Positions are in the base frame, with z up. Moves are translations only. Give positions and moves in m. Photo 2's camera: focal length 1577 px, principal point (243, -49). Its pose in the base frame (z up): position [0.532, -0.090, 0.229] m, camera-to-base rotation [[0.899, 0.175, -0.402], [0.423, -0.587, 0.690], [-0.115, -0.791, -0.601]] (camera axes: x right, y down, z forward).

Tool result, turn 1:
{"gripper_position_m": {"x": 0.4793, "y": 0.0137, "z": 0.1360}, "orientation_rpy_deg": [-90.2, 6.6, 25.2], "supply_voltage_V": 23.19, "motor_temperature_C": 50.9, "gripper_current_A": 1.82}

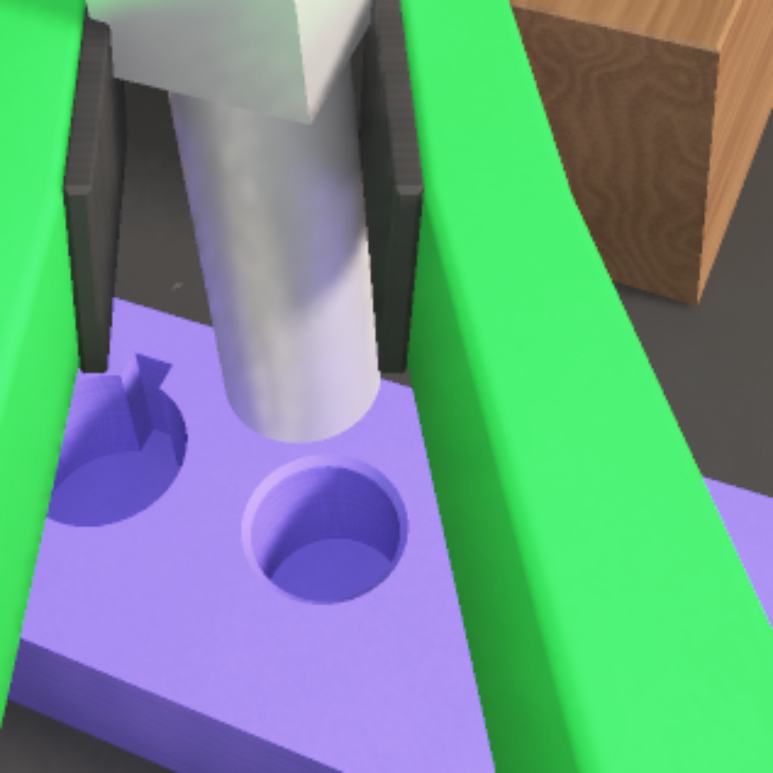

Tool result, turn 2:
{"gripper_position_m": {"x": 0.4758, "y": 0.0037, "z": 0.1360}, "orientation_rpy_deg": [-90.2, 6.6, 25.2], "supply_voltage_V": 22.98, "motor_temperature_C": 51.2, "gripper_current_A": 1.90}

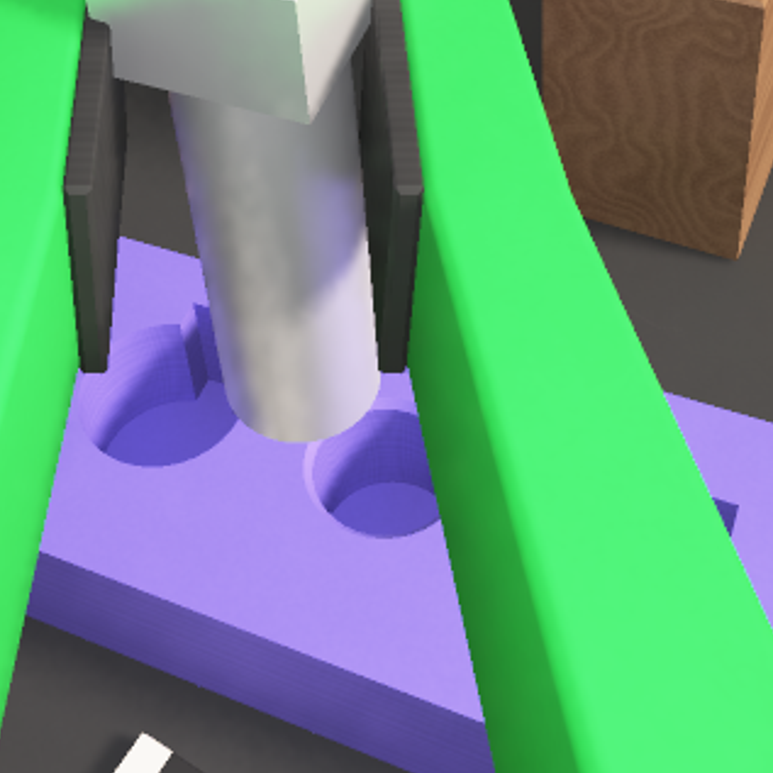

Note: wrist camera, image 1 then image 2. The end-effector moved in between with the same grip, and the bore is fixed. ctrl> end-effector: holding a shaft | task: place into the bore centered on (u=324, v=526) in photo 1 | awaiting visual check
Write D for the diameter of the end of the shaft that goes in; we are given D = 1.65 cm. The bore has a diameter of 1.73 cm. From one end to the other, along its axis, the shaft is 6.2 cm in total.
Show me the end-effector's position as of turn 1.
{"x": 0.4793, "y": 0.0137, "z": 0.1360}
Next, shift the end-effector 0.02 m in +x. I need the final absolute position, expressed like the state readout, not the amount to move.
{"x": 0.4958, "y": 0.0037, "z": 0.1360}
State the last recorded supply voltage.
22.98 V
